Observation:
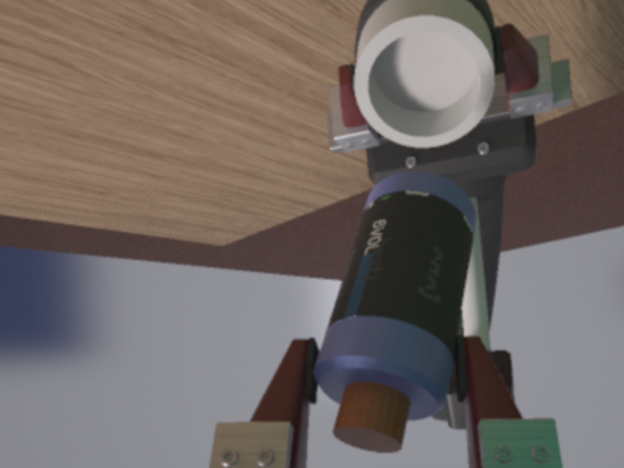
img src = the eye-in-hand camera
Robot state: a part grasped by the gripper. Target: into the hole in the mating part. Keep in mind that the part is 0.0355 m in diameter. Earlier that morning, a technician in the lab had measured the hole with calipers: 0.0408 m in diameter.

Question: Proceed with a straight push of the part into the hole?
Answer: No. Tilt the part's back end 8.8° to the right and 2.1° further from the camera, pivoting on its leading end. Move the part 4.7 mm nearer to the camera. Then push it straight in.
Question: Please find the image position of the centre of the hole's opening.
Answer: (423, 89)
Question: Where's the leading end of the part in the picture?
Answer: (422, 211)
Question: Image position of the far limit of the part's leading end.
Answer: (420, 244)
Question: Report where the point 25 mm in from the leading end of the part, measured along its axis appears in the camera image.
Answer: (407, 272)
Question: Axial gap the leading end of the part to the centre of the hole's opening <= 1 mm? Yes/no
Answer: No
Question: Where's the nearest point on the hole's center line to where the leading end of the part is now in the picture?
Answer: (420, 201)
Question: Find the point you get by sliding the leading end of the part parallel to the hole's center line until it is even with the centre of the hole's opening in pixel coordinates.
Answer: (425, 101)
